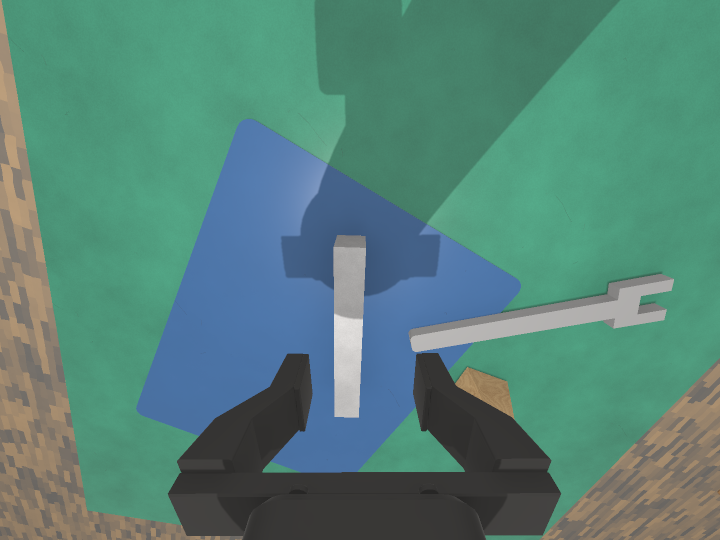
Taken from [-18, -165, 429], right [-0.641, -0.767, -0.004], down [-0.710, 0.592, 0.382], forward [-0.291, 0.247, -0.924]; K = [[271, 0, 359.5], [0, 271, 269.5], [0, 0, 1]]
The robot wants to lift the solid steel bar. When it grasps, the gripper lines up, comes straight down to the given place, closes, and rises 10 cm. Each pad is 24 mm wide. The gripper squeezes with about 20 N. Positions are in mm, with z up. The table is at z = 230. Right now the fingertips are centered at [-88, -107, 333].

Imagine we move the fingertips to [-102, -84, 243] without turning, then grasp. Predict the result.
It's held firmly, and lifts cleanly.
